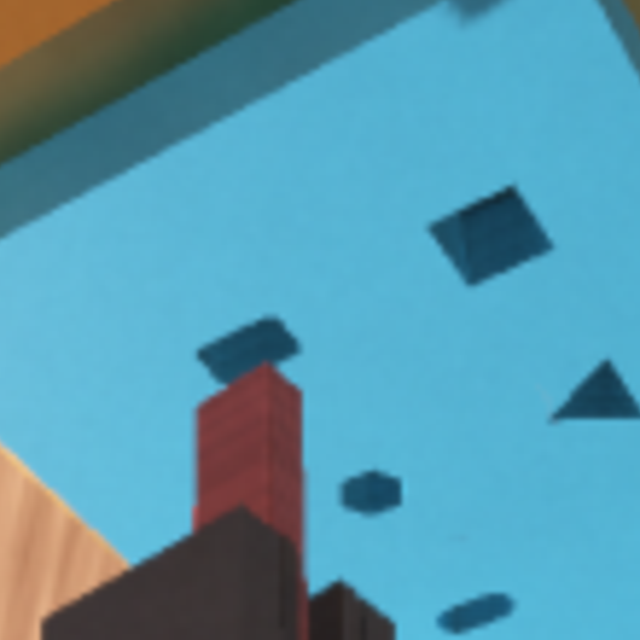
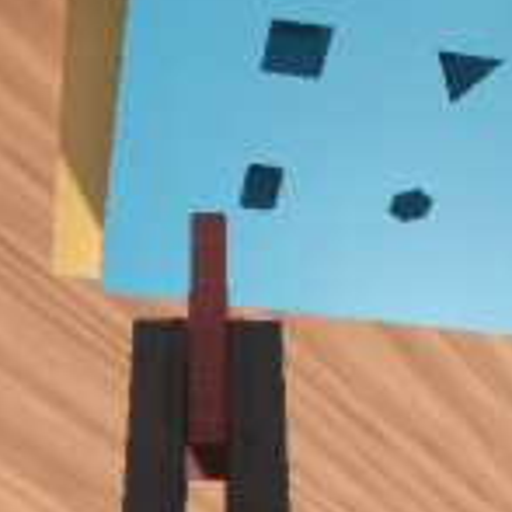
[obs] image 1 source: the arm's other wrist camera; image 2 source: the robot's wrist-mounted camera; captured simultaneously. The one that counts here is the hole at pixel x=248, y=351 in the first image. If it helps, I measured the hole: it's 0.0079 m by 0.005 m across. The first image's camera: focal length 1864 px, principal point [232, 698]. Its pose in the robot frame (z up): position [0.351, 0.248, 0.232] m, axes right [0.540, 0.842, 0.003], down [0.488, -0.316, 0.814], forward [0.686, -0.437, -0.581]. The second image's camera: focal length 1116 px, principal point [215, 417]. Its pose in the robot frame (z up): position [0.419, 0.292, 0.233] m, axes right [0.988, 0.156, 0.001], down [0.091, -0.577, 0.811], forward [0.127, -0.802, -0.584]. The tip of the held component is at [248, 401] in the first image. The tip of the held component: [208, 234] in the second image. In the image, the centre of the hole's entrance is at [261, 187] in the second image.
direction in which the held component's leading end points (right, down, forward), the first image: [0.00, -0.81, 0.58]
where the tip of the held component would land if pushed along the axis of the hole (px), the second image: [208, 153]
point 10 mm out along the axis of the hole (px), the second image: [263, 242]
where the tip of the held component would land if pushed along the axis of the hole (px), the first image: [246, 265]
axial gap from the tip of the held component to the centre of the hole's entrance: 0.0145 m
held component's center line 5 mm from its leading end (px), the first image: [248, 452]
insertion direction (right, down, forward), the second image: [0.00, -0.81, 0.58]
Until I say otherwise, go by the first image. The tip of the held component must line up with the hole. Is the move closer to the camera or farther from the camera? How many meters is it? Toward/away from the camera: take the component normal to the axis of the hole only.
0.0091 m farther
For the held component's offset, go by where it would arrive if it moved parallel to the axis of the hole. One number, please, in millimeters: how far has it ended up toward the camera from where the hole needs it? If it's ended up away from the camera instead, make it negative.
+9.1 mm
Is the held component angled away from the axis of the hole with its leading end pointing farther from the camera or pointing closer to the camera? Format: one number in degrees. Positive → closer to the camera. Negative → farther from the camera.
0.1
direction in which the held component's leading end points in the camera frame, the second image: [0.00, -0.81, 0.58]
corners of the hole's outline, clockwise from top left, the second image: [248, 163], [286, 167], [274, 211], [237, 207]
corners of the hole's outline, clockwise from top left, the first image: [191, 351], [273, 312], [306, 351], [224, 388]
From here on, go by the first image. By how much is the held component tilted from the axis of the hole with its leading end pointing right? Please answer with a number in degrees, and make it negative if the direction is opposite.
0.3
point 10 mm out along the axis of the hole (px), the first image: [249, 442]
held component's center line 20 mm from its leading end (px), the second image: [207, 365]
